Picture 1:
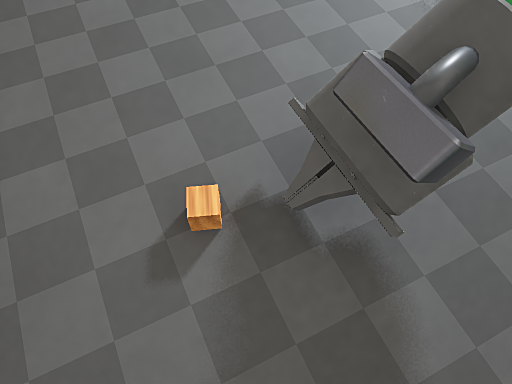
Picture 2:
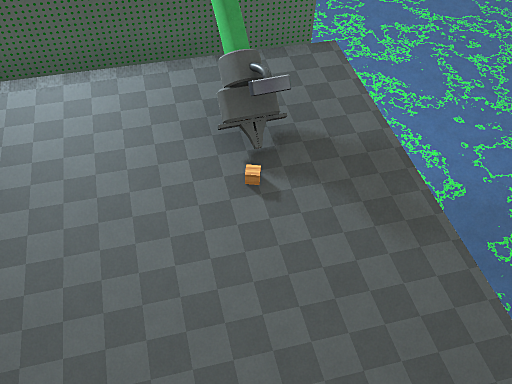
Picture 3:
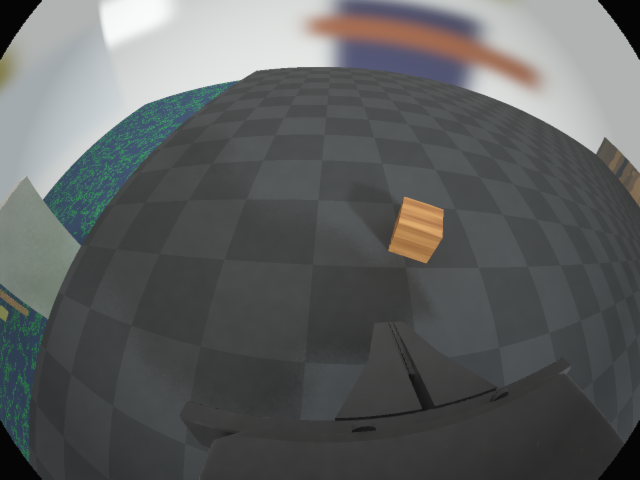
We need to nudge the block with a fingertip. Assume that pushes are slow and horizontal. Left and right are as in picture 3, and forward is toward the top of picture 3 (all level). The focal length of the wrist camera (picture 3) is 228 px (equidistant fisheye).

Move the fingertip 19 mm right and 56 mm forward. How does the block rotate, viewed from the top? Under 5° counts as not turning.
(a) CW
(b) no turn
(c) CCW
a

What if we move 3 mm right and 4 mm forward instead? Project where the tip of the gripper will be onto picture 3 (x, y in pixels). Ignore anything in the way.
(392, 323)
